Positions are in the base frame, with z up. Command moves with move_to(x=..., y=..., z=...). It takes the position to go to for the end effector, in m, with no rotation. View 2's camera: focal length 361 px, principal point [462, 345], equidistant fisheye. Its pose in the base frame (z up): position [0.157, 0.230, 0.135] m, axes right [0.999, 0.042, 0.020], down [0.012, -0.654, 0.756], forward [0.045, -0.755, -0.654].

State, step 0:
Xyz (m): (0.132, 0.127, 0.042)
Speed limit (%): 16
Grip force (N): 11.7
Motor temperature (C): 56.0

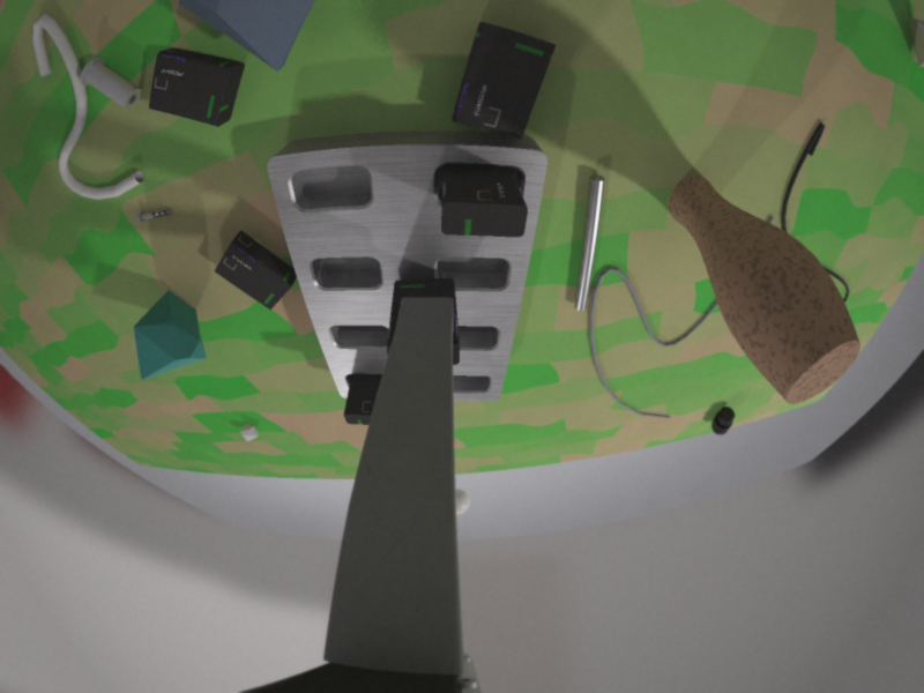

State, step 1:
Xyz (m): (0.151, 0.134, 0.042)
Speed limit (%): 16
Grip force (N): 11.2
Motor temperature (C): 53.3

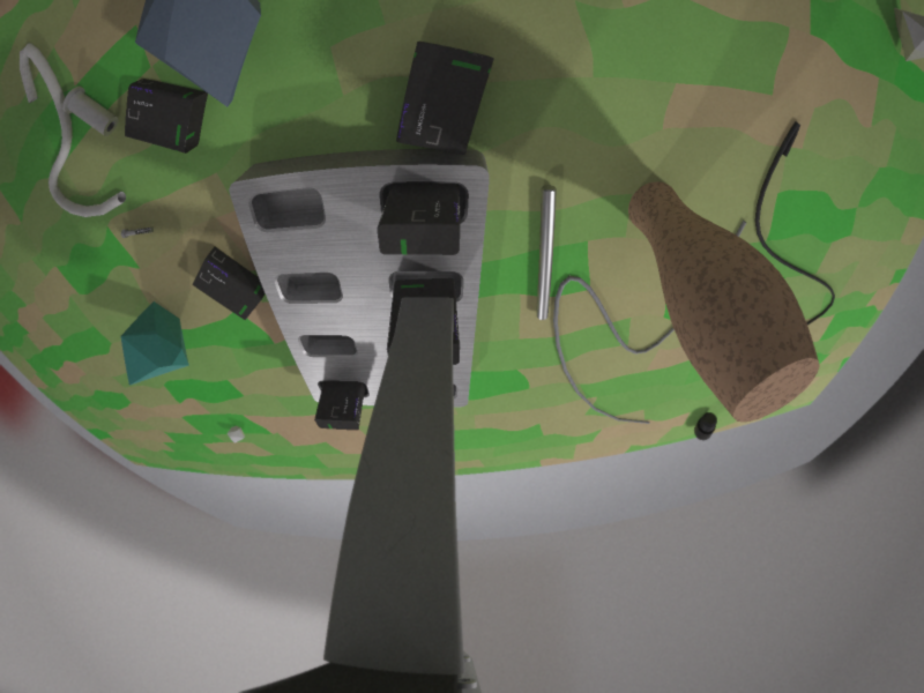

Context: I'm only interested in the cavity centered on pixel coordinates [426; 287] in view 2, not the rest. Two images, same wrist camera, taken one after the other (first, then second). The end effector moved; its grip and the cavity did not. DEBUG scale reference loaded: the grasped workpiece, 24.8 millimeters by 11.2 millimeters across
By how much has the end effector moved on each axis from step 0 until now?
(0.019, 0.007, 0.000)
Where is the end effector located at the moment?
(0.151, 0.134, 0.042)
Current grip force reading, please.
11.2 N
